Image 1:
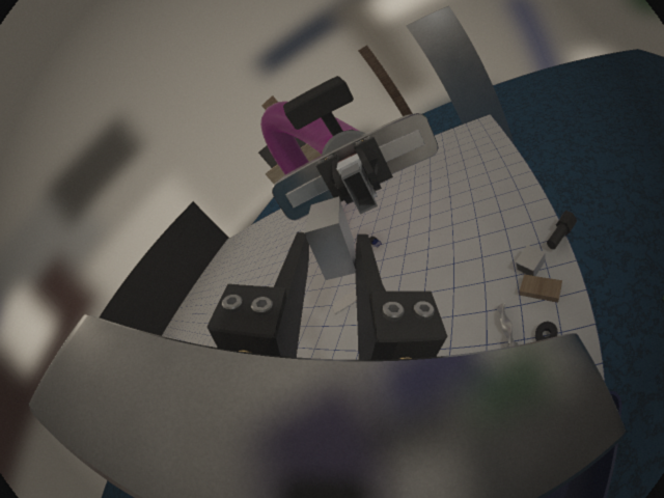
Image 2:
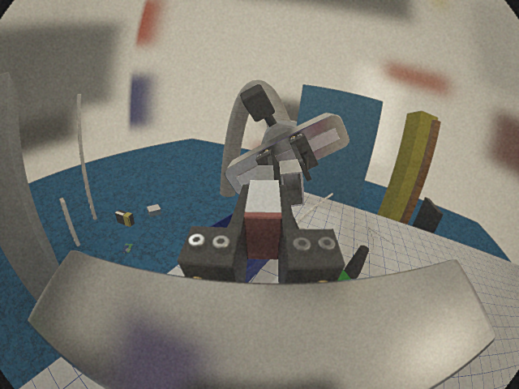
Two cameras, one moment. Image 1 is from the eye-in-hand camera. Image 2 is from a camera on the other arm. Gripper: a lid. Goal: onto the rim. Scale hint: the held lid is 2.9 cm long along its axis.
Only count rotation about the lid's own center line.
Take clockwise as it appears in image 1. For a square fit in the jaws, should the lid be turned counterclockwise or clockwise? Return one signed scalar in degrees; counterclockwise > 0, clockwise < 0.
-20
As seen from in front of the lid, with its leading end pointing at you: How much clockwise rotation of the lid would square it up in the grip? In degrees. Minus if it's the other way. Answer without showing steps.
-20
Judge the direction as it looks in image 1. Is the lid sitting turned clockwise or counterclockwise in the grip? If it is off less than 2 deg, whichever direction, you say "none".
counterclockwise
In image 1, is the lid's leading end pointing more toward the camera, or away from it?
away
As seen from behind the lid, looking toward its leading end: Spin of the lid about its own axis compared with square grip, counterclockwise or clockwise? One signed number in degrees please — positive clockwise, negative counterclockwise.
-20
